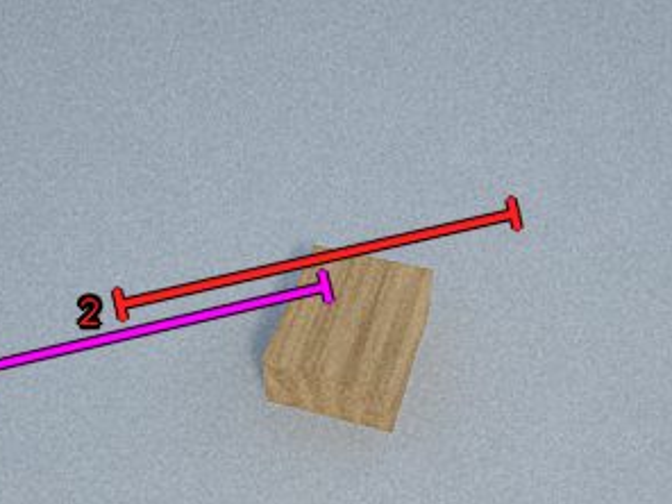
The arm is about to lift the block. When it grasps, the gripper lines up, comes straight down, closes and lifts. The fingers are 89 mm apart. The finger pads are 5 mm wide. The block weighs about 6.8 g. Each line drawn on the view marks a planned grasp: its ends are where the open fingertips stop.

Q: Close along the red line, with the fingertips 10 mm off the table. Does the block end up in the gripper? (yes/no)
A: no
